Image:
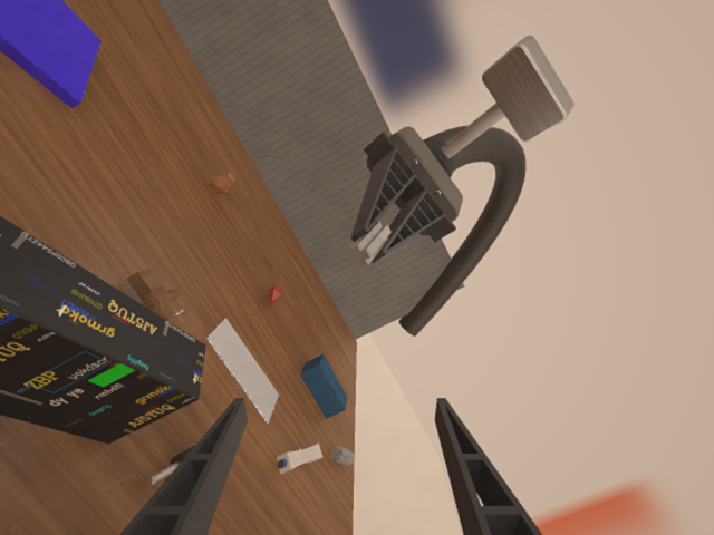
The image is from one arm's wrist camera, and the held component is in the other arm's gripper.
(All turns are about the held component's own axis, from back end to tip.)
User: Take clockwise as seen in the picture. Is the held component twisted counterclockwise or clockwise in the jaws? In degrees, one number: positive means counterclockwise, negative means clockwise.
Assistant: -13
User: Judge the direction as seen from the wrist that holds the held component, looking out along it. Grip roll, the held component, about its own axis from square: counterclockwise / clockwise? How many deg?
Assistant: 13° counterclockwise
